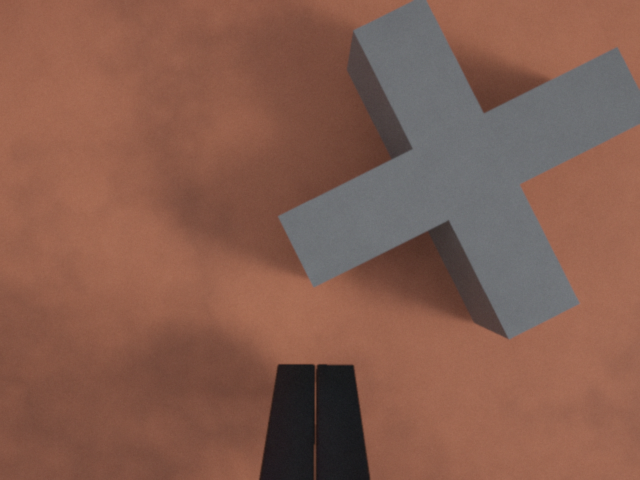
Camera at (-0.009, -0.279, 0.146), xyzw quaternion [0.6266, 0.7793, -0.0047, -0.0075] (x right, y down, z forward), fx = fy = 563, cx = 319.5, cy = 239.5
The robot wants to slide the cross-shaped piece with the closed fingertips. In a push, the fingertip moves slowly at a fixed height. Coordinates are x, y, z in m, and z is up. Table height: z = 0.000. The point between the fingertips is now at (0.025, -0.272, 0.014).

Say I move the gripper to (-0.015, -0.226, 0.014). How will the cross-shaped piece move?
It slides, and turns counterclockwise by about 35° (seen from above).
